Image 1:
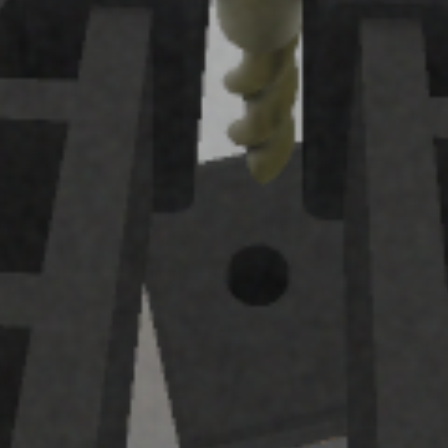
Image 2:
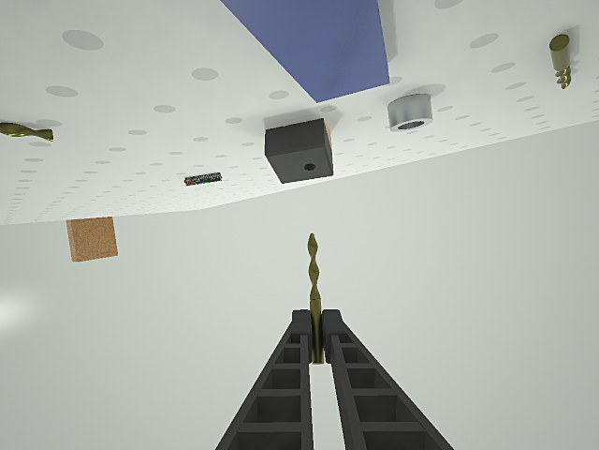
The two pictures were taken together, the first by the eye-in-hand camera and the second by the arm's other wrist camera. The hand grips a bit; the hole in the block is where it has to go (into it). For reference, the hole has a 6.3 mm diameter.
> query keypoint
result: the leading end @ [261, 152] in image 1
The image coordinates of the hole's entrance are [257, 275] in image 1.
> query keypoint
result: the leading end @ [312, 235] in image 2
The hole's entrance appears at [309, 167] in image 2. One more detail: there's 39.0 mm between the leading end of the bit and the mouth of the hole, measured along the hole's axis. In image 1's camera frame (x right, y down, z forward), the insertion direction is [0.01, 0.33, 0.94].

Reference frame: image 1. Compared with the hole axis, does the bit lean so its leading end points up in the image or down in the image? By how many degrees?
up, 1.9°
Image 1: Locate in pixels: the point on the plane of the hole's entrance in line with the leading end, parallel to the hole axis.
[257, 267]
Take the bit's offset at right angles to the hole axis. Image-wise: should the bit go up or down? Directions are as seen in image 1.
Down
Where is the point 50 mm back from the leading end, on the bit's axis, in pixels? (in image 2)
[317, 346]
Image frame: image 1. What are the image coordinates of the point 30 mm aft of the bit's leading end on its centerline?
[260, 21]
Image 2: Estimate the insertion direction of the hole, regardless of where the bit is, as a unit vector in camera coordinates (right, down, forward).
[-0.01, -0.91, 0.42]
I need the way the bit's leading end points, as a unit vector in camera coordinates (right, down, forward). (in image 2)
[-0.02, -0.89, 0.45]
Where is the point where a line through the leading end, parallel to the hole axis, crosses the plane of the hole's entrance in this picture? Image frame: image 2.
[309, 168]
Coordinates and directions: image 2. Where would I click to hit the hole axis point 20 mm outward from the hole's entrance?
[310, 199]
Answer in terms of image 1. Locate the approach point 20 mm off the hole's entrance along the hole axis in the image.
[259, 225]
